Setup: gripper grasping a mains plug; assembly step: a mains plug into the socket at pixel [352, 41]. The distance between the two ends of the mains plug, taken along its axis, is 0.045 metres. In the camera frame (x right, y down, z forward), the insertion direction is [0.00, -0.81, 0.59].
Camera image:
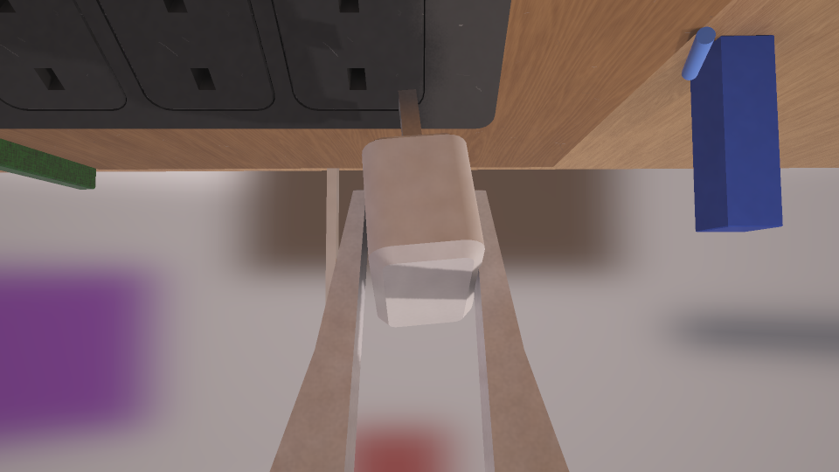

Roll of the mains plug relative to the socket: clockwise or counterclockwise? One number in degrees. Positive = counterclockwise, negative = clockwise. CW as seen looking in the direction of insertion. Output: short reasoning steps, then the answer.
Across its tip, its midline runs from [399, 130] to [415, 129]
Matched to the socket, that would run from [399, 130] to [415, 129]
So it's rolled about 0°
So: 0
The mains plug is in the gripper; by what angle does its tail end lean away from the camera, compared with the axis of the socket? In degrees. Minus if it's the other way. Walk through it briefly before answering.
Tip at [407, 129]
30 mm back along its center line: [419, 235]
If it were straight, that would be at [406, 226]
The difference has a component of 8.6 px farther from the camera
At about 2.77 px/mm, that's 8.6 / 2.77 = 3.1 mm
Its tail end leans asin(3.1 / 30) = 6° that way, so its tip points closer to the camera
So: 6
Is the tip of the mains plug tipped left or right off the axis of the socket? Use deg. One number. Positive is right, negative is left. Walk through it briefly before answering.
Tip at [407, 129]
30 mm back along its center line: [419, 235]
If it were straight, that would be at [406, 226]
The difference has a component of 15.3 px right
At about 4.59 px/mm, that's 15.3 / 4.59 = 3.3 mm
Its tail end leans asin(3.3 / 30) = 6° that way, so its tip points left
So: -6
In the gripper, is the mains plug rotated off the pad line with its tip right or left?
Left
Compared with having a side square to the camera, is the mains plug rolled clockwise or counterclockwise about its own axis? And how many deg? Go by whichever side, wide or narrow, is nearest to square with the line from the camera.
Clockwise, 4°
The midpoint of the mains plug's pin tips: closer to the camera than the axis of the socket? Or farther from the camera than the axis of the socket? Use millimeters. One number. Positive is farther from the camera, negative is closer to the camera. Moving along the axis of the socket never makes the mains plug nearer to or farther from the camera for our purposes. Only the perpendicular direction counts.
13.7
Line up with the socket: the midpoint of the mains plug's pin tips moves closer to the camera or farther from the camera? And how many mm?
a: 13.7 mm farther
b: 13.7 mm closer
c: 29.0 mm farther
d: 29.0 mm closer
b
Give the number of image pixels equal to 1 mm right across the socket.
4.2
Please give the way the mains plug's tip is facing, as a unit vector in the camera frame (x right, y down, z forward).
[-0.10, -0.87, 0.49]
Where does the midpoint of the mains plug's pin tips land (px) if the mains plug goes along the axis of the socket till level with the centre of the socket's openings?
[408, 92]
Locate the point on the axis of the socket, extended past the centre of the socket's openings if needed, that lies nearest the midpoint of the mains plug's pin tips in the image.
[348, 79]
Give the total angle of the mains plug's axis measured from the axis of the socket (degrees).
9°
